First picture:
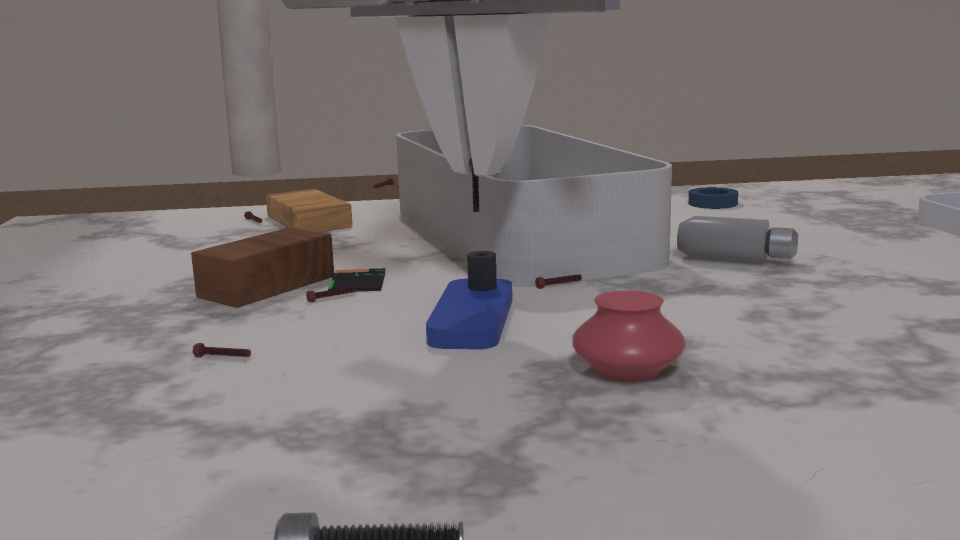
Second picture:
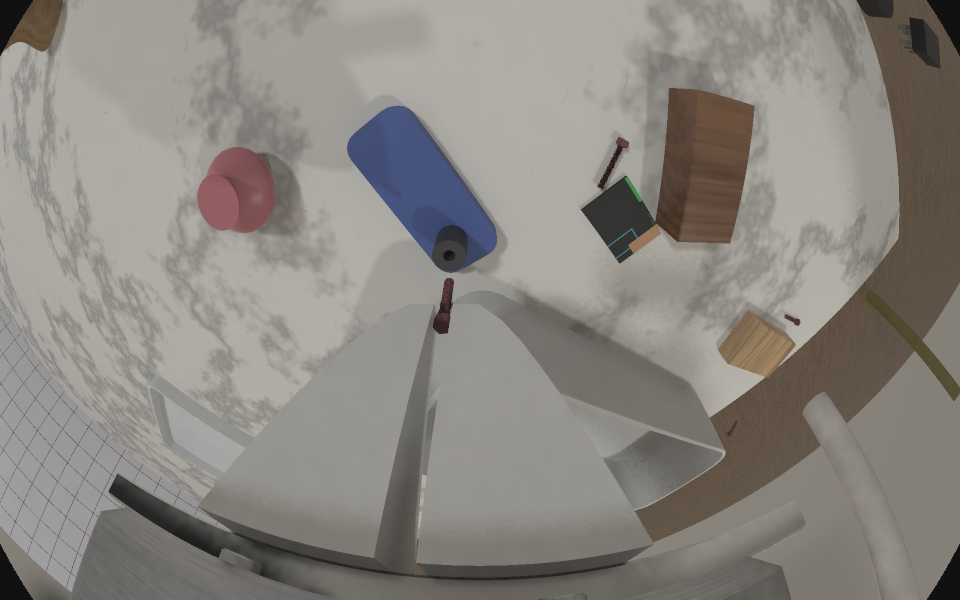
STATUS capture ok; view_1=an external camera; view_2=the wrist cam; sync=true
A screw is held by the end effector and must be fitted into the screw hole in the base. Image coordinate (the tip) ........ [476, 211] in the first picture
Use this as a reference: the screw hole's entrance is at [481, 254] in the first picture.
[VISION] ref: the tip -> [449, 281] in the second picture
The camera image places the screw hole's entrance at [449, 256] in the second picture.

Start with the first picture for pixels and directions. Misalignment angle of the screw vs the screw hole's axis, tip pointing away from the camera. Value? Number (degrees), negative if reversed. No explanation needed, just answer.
0
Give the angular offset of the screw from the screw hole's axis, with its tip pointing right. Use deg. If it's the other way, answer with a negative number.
0
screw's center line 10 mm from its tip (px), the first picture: [475, 188]
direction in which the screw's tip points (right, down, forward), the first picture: [0.03, 0.96, 0.27]
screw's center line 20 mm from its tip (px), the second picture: [443, 322]
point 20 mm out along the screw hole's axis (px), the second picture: [443, 286]
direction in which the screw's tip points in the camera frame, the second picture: [0.00, -0.56, 0.83]
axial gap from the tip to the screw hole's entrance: 18.4 mm
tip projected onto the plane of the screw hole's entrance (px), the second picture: [453, 254]
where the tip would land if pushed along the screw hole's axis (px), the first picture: [477, 254]
